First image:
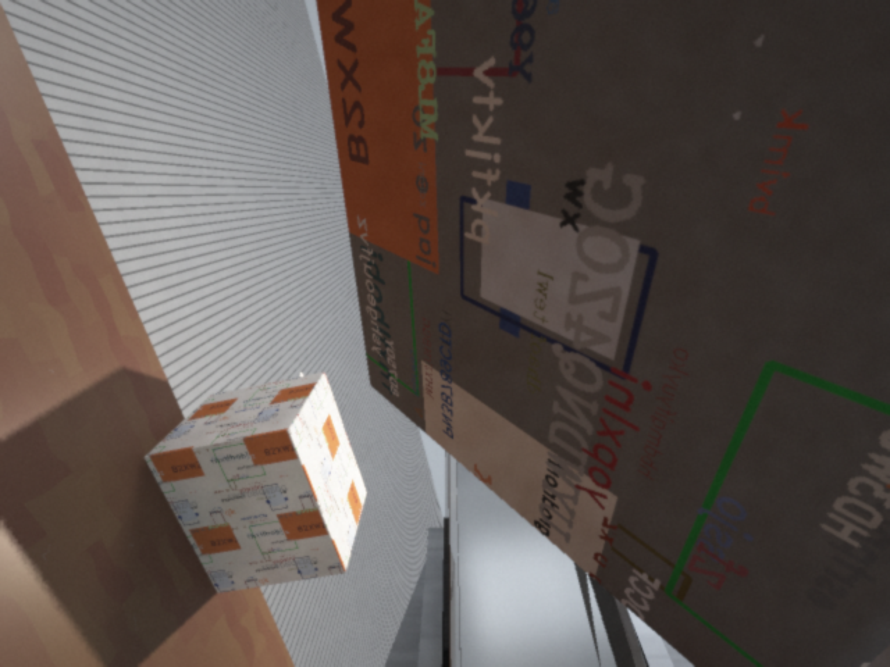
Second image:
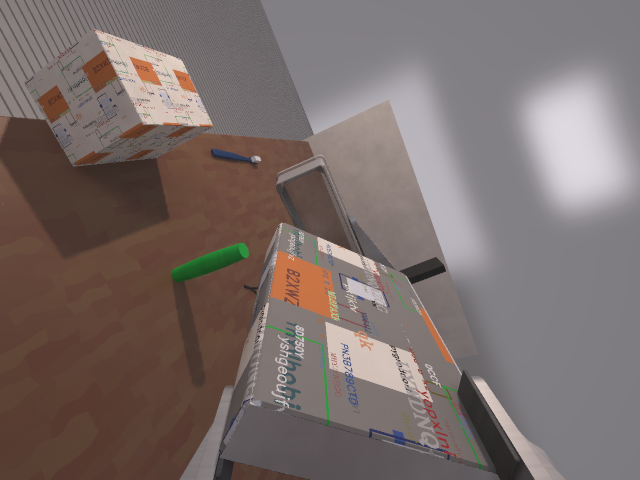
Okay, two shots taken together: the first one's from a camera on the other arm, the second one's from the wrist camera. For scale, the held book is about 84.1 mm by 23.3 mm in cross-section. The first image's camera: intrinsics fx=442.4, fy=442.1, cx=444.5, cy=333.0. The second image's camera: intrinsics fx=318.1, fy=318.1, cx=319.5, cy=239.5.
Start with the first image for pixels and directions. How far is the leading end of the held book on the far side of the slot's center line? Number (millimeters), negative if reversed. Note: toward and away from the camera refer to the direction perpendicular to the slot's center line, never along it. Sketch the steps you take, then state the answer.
The first image: leading end at (544, 463), slot at (522, 512)
The second image: leading end at (337, 264), slot at (328, 239)
Let g be the gap along the axis, d the offset away from the first image's camera, and s the offset to the right in the first image
s ≈ 3.0 mm
In the first image it looks 8.7 mm out along the axis: 0.6 g + 0.8 d - 0.02 s = 8.7
In the second image it looks 15.9 mm out along the axis: 0.42 g - 0.91 d + 0.02 s = 15.9
Solving: g = 23.4 mm, d = -6.6 mm
So: -6.6

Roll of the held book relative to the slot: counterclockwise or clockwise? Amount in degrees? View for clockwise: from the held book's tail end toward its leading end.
Counterclockwise, 41 deg

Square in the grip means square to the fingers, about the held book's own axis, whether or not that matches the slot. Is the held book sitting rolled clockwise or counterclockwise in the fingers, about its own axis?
Clockwise
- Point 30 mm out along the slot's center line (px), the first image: (533, 409)
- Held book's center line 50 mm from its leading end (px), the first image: (584, 174)
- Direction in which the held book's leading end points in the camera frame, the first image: [0.02, 0.85, 0.53]
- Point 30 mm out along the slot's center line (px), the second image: (332, 261)
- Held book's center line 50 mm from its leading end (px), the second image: (348, 318)
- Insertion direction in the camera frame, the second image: [-0.05, -0.41, 0.91]
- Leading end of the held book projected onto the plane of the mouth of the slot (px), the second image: (334, 247)
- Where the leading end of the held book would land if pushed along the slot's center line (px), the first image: (533, 542)
